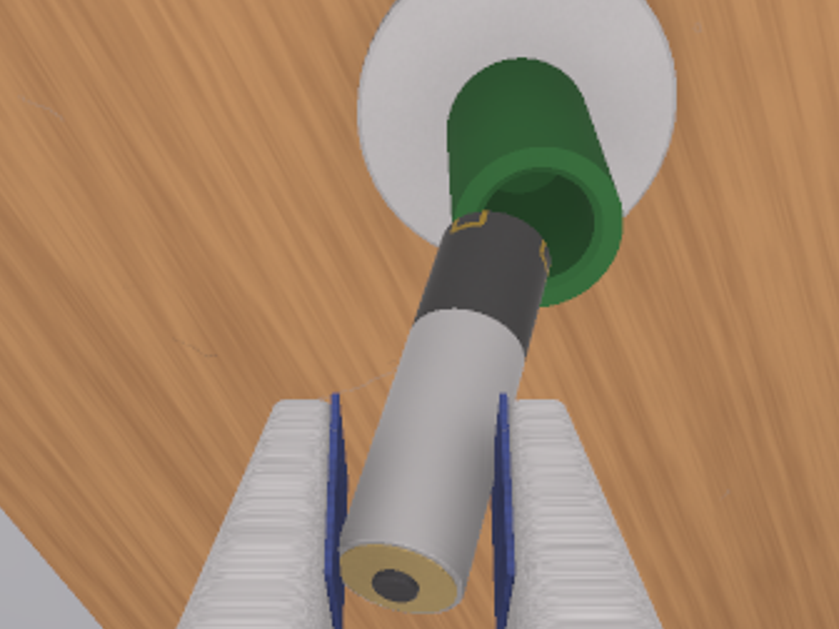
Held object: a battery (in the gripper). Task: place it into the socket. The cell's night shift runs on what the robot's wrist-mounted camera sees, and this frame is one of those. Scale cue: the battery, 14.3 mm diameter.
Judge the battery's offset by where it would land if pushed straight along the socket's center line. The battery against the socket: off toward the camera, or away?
toward the camera
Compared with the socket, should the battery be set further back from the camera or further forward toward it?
Further back
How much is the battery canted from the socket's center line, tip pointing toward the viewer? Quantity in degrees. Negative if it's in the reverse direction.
15
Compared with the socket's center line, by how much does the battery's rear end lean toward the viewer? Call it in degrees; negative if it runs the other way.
-15
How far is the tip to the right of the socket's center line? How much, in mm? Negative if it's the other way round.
-6
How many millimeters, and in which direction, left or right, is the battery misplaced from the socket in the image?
6 mm, left
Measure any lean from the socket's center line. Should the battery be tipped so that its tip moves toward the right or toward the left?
Its tip should move toward the left.
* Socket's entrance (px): (537, 231)
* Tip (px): (495, 253)
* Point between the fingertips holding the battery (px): (419, 437)
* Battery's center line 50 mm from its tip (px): (396, 580)
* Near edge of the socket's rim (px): (529, 176)
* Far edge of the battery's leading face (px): (507, 294)
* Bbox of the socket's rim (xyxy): [480, 175, 595, 283]
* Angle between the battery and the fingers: 15°
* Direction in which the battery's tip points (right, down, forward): [0.24, -0.81, 0.54]
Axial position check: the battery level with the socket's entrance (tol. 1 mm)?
No
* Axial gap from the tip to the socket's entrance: 11 mm
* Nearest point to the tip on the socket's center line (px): (545, 267)
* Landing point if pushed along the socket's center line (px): (491, 217)
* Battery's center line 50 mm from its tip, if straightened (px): (524, 484)
